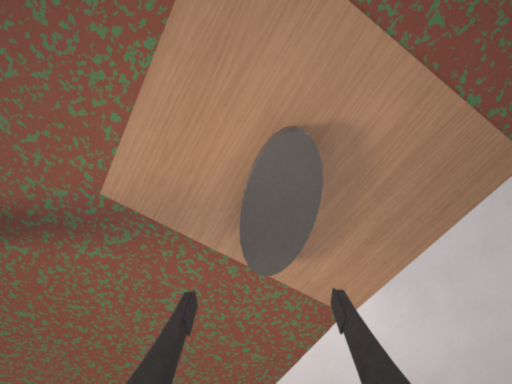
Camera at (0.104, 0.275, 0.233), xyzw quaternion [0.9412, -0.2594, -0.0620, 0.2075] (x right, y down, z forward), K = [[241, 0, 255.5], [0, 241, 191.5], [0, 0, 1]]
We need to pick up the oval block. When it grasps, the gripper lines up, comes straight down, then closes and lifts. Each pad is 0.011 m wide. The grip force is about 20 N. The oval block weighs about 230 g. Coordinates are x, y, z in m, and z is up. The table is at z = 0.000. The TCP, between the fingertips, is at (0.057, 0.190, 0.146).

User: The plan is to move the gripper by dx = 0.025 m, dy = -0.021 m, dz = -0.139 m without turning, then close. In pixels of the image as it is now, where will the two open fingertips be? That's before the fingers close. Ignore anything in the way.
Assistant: (259, 191) and (324, 189)

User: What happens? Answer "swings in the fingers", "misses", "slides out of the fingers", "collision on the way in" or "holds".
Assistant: collision on the way in

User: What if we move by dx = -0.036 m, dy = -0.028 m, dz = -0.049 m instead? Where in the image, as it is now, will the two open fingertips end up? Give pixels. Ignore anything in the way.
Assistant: (195, 285) and (284, 283)

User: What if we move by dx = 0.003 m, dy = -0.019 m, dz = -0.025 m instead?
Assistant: (228, 282) and (336, 280)

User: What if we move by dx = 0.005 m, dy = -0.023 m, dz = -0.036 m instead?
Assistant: (236, 272) and (337, 270)

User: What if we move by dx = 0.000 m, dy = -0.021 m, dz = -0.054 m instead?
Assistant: (231, 255) and (322, 253)

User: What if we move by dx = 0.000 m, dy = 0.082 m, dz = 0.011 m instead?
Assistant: (42, 174) and (241, 168)

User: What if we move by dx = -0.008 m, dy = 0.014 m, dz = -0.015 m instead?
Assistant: (176, 264) and (299, 262)

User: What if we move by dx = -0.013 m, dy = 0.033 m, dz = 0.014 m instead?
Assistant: (116, 286) and (279, 284)

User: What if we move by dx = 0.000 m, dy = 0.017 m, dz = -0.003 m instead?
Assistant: (177, 270) and (315, 268)
